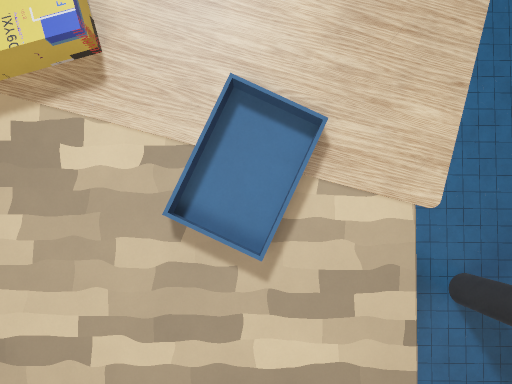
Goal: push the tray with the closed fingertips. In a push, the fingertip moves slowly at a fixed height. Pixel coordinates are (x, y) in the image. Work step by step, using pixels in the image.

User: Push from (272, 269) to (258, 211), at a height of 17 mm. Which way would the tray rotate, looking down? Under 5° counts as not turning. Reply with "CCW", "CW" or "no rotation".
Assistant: Center of mass: (246, 168)
Looking along the push, its line passes 1 mm right of the center of mass.
The fingertip meets that side 51° from head-on, so it slides along it, and the force ends up left of the center of mass.
That turns it clockwise.
Answer: CW
